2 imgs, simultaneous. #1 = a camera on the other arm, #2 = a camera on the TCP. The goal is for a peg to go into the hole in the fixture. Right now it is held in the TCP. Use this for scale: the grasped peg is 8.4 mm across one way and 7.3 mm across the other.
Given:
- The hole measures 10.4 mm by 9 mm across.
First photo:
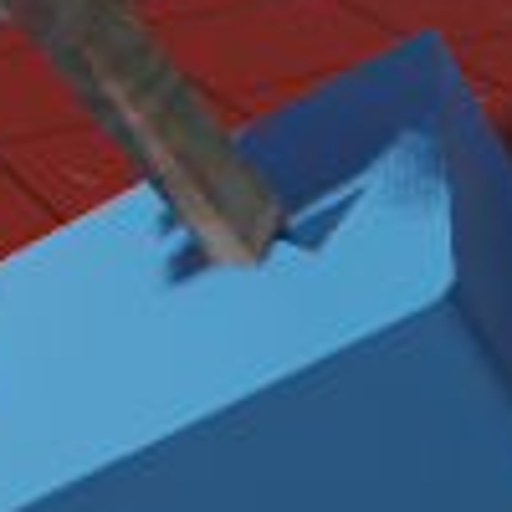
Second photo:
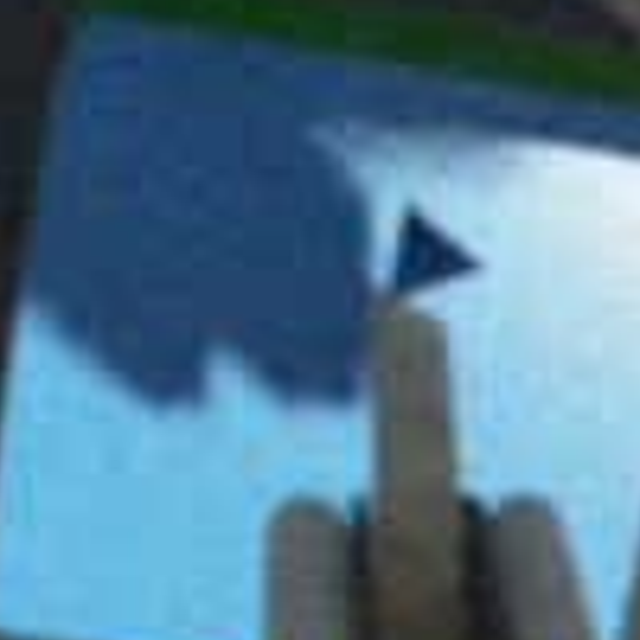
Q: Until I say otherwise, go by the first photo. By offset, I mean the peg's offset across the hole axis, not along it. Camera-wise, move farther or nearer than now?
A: Nearer
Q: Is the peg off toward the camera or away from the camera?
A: away from the camera
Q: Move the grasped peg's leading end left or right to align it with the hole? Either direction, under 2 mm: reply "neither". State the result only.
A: right
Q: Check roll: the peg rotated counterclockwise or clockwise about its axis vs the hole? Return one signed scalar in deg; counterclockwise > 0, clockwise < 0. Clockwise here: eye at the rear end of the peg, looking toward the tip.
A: 10
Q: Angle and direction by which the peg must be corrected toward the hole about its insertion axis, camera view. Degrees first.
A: 10° clockwise
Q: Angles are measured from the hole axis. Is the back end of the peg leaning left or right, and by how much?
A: Left, 5°
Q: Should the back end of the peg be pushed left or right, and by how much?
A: Right, 5°
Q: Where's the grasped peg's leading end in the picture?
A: (252, 244)
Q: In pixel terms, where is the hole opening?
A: (318, 224)
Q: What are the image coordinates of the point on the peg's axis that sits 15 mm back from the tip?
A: (149, 116)
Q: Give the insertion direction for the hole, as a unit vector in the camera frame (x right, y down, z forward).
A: [0.54, 0.76, 0.36]
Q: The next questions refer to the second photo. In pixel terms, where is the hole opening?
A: (426, 257)
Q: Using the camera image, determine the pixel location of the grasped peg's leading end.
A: (394, 322)
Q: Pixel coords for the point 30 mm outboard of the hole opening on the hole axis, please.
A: (443, 369)
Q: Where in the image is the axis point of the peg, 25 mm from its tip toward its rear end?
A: (400, 446)
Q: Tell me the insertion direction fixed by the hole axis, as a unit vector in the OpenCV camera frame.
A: [0.03, -0.33, 0.94]
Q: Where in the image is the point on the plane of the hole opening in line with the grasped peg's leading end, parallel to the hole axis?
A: (394, 320)
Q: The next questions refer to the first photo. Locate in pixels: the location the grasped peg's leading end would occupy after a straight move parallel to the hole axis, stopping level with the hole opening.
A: (255, 249)
